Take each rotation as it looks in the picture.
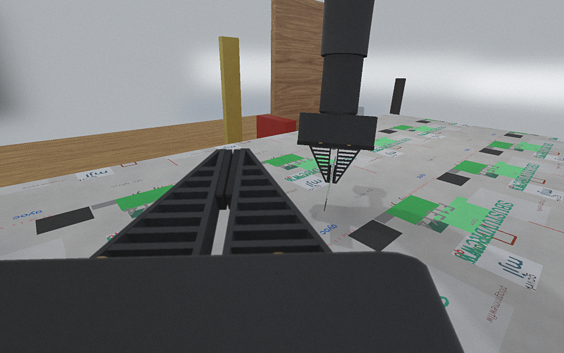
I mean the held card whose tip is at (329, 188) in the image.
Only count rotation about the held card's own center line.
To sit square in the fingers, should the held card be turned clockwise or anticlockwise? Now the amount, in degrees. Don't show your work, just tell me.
anticlockwise, 6 deg
